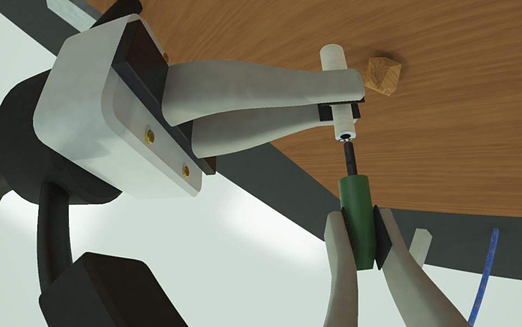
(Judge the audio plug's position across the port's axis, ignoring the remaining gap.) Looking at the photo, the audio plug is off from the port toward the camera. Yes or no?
Yes

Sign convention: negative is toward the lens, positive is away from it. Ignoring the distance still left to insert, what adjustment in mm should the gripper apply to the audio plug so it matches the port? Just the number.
1.6
